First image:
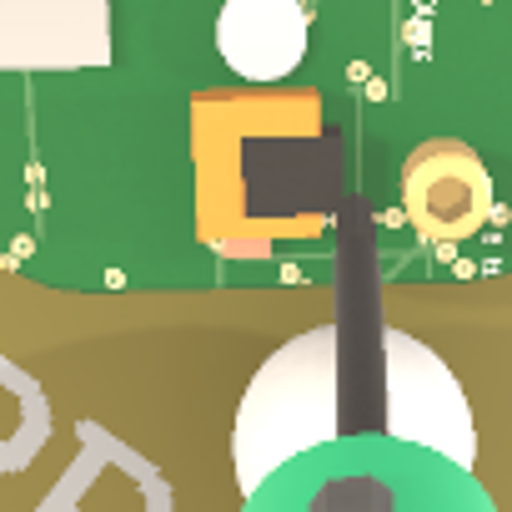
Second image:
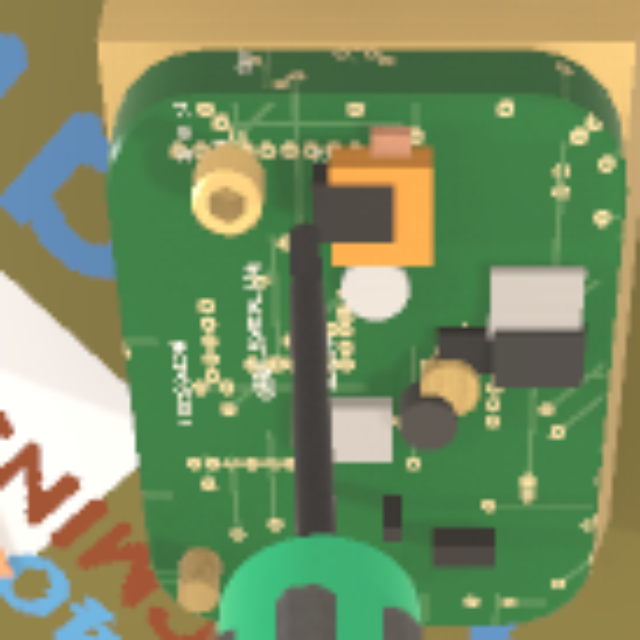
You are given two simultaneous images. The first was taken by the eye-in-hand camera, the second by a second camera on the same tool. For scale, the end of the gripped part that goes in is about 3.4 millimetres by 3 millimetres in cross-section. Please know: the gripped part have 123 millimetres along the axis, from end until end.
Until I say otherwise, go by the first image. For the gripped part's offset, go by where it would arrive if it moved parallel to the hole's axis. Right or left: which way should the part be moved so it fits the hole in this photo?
right

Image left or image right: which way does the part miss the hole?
Image left

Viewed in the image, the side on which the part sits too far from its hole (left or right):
Left

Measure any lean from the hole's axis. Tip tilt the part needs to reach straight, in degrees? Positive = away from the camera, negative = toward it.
+2°

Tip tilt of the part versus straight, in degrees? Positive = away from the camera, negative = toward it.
-2°

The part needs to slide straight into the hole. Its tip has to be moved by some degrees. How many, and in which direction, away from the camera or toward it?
2 degrees, away from the camera.

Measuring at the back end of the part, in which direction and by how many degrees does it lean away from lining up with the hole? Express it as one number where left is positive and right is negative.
+4°

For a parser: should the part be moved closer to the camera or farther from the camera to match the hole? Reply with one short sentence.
It should be moved farther from the camera.

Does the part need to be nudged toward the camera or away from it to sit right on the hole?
Away from it
